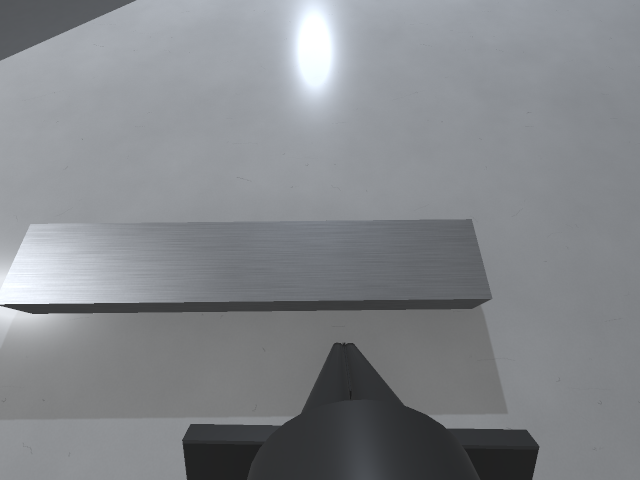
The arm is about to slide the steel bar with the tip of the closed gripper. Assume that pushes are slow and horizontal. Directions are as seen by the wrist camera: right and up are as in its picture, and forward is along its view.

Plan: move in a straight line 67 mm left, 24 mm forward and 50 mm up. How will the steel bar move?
It slides along with almost no turn.

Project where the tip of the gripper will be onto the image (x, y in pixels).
[214, 238]
